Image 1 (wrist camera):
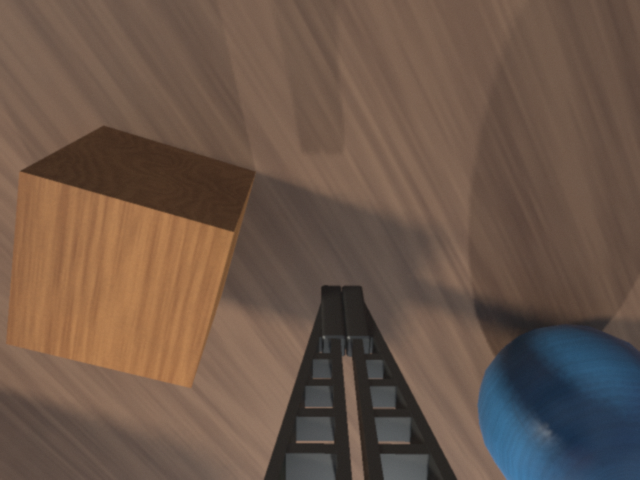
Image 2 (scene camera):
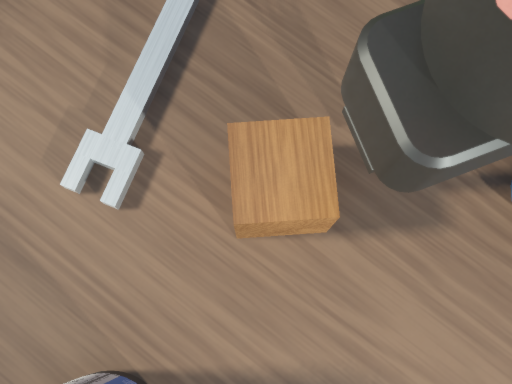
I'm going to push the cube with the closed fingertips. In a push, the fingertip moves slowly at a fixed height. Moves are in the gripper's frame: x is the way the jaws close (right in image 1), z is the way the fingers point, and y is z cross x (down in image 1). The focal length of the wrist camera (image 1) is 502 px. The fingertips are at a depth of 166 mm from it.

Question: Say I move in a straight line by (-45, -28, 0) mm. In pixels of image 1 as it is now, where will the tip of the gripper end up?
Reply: (199, 214)

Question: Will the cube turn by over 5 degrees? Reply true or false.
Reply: true
